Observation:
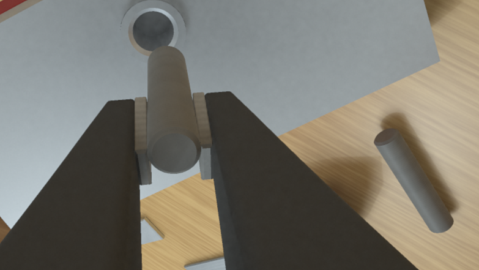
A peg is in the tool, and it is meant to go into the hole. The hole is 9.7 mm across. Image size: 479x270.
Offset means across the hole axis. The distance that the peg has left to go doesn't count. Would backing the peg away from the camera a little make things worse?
Yes
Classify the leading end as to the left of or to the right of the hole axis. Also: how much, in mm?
3 mm right
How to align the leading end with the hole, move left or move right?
Left
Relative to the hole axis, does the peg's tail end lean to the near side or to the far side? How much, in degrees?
0°
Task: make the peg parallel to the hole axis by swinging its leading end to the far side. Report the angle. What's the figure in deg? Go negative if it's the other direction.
0
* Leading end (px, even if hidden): [166, 62]
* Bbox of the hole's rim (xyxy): [132, 12, 173, 52]
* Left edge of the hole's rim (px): [132, 33]
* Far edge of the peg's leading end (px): [167, 77]
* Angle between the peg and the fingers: 11°
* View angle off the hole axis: 16°
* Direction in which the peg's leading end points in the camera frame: [-0.08, -0.46, 0.88]
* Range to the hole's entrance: 12.6 cm
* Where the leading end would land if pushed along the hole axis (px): [165, 51]
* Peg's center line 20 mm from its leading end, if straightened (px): [169, 98]
